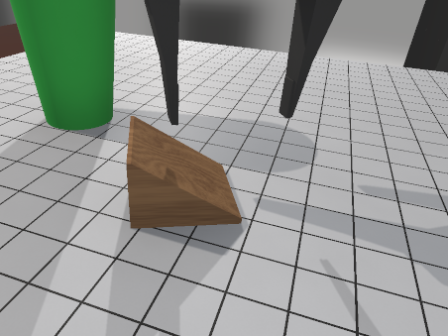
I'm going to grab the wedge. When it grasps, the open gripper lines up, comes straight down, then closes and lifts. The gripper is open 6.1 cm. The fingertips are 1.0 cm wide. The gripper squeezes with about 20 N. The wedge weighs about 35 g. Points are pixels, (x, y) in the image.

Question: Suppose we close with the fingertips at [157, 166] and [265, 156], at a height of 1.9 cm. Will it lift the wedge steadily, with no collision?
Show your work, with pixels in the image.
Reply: Way in: a finger hits the wedge at [150, 145].
Answer: No.
